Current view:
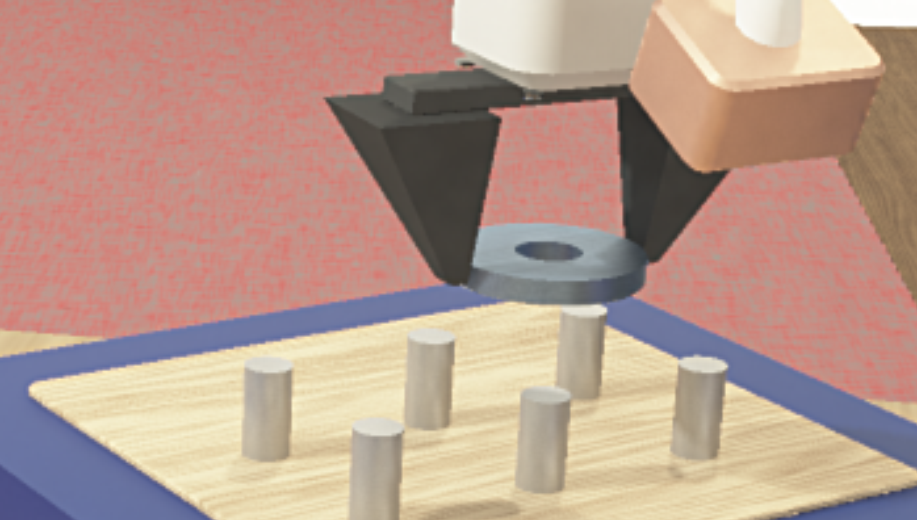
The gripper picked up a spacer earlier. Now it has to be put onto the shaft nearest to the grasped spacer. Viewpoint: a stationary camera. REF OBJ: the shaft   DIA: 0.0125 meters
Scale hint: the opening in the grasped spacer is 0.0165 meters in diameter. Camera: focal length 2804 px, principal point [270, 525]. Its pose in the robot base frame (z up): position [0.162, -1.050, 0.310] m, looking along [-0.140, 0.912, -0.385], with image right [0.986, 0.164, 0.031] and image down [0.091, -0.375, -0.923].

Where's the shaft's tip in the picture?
[546, 394]

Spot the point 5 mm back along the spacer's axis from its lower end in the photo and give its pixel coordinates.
[548, 256]

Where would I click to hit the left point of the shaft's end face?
[520, 392]

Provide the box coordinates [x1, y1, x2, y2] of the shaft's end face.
[520, 385, 571, 403]

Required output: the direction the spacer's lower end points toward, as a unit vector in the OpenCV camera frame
[-0.03, 0.92, 0.38]

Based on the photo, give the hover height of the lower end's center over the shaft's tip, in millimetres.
30.2 mm

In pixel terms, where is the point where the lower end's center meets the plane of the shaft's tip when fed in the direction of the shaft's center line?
[538, 393]

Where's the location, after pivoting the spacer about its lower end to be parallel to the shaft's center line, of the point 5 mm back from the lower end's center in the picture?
[548, 256]

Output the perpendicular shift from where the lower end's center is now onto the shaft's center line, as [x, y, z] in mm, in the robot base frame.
[1.9, -0.4, 0.0]

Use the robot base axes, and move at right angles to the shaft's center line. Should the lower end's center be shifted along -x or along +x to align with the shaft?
+x

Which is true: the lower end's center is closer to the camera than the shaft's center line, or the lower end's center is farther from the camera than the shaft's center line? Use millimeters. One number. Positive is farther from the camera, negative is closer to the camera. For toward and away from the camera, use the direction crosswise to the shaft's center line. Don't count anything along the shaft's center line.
+0.5

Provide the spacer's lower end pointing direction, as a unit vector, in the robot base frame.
[0.00, 0.00, -1.00]

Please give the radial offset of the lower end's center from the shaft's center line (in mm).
1.9 mm
